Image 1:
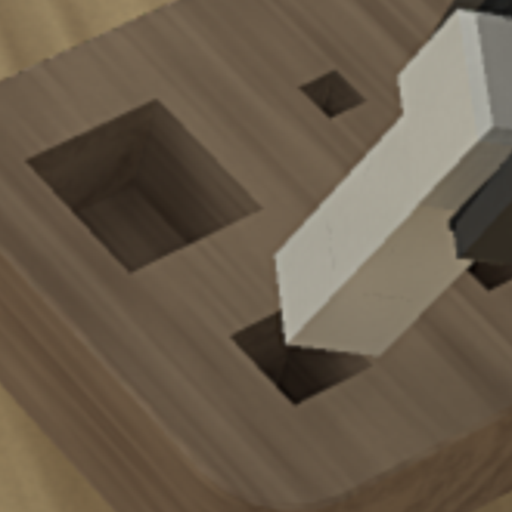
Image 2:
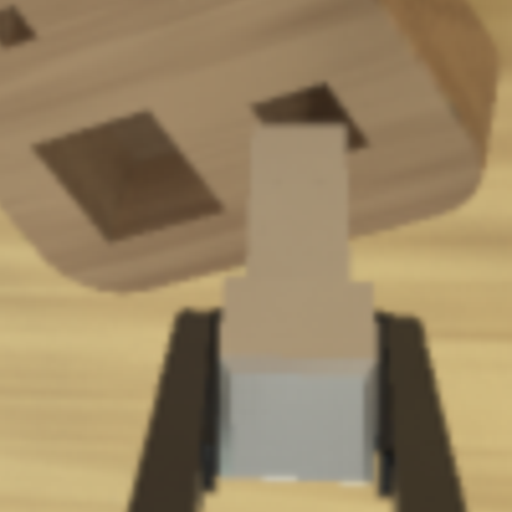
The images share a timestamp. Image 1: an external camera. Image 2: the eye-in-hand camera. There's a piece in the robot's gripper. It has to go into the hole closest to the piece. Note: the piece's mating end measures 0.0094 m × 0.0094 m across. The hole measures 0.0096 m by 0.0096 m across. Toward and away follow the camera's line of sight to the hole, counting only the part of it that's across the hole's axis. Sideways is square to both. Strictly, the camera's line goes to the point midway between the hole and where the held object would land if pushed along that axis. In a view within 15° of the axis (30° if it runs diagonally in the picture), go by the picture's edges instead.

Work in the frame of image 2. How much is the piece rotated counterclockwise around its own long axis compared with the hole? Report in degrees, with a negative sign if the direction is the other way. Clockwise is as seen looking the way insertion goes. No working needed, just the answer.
-29.8
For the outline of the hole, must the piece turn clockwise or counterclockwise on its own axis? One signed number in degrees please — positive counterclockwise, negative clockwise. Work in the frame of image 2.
+29.8
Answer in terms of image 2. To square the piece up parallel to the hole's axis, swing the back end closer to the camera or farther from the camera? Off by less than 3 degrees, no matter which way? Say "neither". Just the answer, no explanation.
Farther
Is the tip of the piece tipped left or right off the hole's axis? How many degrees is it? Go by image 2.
7.5 degrees left
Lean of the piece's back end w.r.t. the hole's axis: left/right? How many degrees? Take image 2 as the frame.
7.5 degrees right
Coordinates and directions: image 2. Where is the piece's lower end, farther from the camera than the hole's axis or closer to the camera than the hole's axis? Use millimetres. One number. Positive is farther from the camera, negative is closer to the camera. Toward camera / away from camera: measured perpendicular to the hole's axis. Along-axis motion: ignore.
-0.8
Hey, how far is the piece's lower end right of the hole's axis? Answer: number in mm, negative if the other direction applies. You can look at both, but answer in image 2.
-0.2
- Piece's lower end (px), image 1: [325, 307]
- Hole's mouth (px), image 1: [301, 351]
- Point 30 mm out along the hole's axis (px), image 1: [374, 136]
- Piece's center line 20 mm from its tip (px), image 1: [427, 199]
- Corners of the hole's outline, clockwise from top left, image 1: [228, 336], [307, 296], [373, 365], [294, 406]
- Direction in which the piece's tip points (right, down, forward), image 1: [-0.30, 0.45, 0.84]
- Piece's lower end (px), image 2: [298, 162]
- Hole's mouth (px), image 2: [309, 125]
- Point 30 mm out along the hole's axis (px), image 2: [254, 348]
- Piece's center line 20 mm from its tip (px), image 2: [298, 280]
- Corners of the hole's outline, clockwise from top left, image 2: [248, 105], [326, 81], [371, 145], [294, 167]
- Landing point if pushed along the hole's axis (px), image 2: [309, 119]
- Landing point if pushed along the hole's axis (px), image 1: [310, 350]
